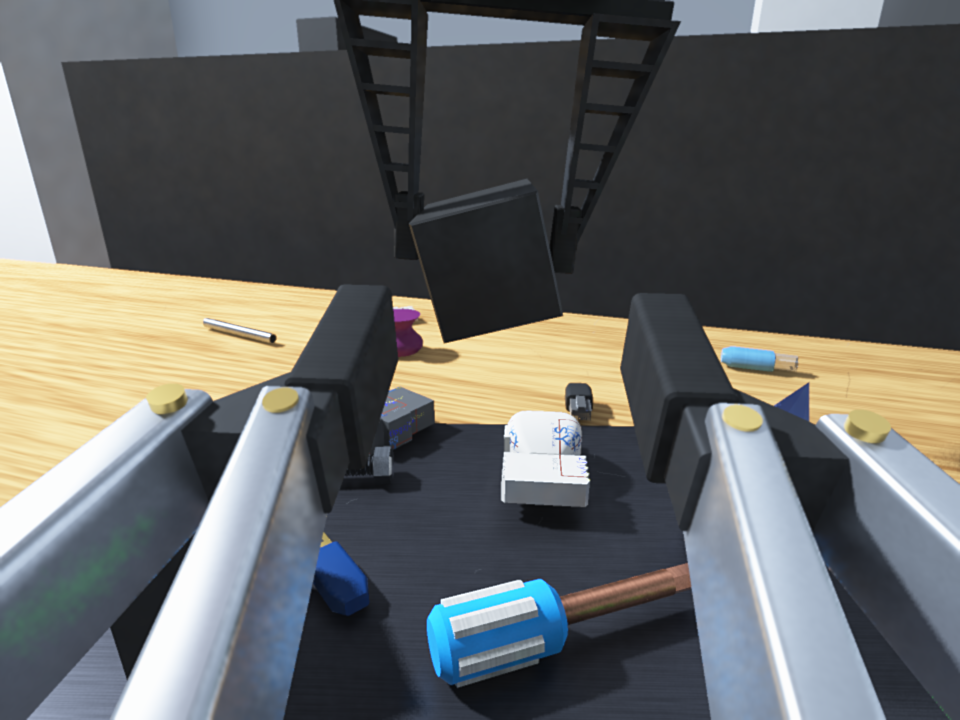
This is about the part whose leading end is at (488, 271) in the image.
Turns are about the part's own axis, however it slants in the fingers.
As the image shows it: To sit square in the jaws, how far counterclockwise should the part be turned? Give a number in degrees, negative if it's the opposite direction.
-19
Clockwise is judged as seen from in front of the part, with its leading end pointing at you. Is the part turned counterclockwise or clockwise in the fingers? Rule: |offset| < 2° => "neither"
counterclockwise
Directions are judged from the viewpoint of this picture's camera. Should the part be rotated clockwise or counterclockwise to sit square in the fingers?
clockwise
